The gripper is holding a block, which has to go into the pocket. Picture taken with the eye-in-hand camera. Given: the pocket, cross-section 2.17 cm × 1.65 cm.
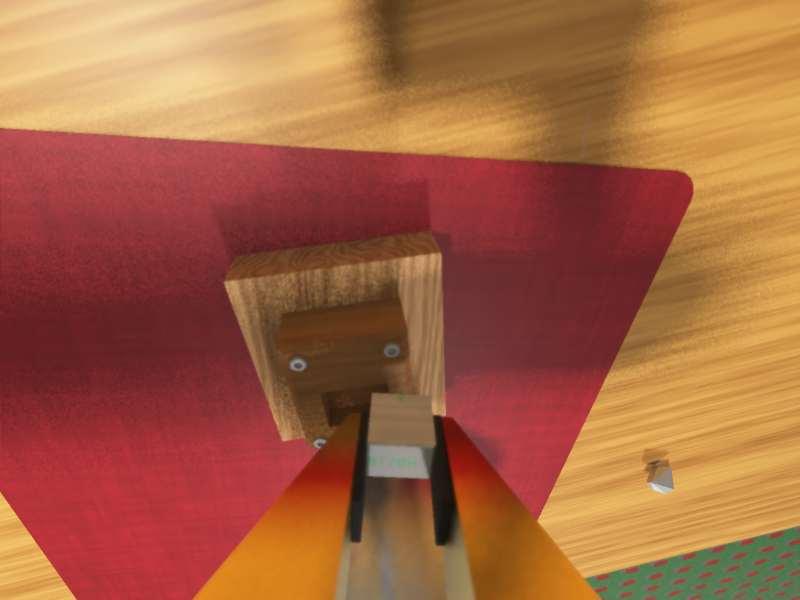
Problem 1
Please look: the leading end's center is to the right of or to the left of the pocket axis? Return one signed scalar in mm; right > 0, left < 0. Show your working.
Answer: Leading end at (400, 409), pocket at (357, 405)
Gap along the axis ≈ 11.4 mm
Pushed straight in, it lands at (395, 382)
Its miss has a component of 40.6 px right
Scale that way ≈ 3.08 px/mm
Offset = 40.6 / 3.08 = 13.2 mm
=> 13.2
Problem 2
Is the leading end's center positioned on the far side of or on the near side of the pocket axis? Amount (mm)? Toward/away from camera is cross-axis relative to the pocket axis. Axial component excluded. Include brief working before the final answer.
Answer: Leading end at (400, 409), pocket at (357, 405)
Gap along the axis ≈ 11.4 mm
Pushed straight in, it lands at (395, 382)
Its miss has a component of 18.4 px to the near side
Scale that way ≈ 2.19 px/mm
Offset = 18.4 / 2.19 = 8.4 mm
=> near side, 8.4 mm
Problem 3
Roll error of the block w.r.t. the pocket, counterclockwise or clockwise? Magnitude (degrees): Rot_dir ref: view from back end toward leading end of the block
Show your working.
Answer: Across its leading end, its midline runs from (373, 407) to (426, 410)
Matched to the pocket, that would run from (374, 410) to (426, 407)
So it's rolled about 9° clockwise
=> clockwise, 9 degrees
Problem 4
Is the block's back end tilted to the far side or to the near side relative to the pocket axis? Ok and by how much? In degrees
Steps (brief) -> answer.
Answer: If it were straight, the block would be seen about 48° from end-on
It's seen about 40° from end-on
Its back end leans 48 - 40 = 8° to the near side, so its leading end points to the far side
=> near side, 8 degrees
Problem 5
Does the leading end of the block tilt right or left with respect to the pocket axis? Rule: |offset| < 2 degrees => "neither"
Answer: right
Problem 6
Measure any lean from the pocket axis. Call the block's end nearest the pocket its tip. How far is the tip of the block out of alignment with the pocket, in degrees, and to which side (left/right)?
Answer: 7 degrees, right
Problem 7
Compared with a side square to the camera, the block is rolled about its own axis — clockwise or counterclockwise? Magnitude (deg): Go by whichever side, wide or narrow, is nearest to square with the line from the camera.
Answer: clockwise, 3 degrees
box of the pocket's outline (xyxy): [319, 382, 392, 427]
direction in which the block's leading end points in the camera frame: [0.00, -0.43, 0.90]
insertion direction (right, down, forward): [-0.13, -0.54, 0.83]
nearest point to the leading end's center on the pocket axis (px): (359, 433)
